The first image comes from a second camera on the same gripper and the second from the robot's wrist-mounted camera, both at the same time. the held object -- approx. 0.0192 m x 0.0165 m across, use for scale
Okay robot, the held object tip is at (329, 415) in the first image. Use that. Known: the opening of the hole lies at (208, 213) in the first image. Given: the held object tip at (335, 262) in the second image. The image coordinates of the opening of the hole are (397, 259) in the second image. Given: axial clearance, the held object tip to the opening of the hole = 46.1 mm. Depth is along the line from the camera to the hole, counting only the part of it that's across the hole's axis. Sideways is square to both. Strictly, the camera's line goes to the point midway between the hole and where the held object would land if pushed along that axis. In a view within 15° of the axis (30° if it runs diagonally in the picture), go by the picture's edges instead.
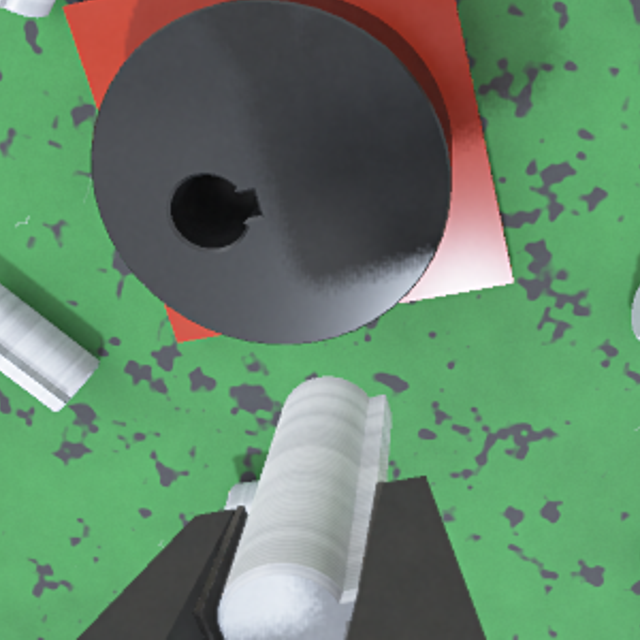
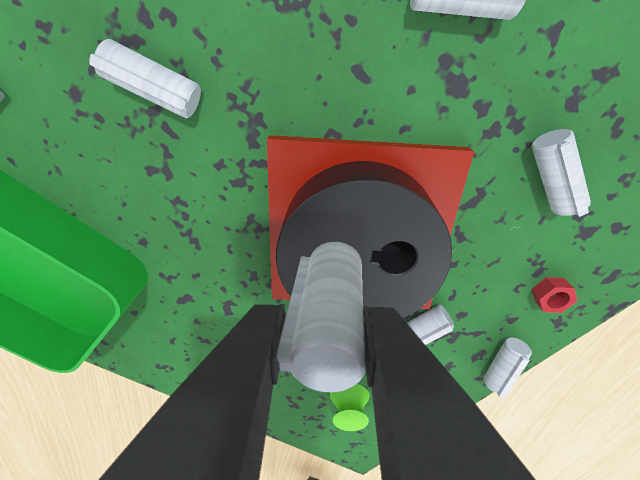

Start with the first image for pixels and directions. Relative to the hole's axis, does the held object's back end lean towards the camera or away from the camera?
Towards
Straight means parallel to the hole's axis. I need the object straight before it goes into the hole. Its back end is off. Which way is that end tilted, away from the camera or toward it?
Toward the camera.
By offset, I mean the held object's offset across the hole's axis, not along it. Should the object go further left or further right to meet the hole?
left
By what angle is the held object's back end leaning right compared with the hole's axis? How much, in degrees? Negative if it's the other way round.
+1
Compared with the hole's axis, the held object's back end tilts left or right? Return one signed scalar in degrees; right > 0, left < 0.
+1
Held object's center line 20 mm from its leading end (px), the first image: (311, 499)
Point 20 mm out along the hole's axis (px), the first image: (175, 249)
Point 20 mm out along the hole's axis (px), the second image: (404, 284)
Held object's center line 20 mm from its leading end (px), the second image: (331, 305)
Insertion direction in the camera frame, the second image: [0.04, -0.50, 0.86]
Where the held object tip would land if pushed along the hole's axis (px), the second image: (335, 203)
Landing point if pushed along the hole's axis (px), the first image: (363, 291)
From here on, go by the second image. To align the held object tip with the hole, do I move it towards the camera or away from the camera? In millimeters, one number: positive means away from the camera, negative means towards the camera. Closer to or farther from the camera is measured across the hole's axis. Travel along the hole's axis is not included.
+34
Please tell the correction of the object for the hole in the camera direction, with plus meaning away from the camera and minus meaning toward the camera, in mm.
+34 mm
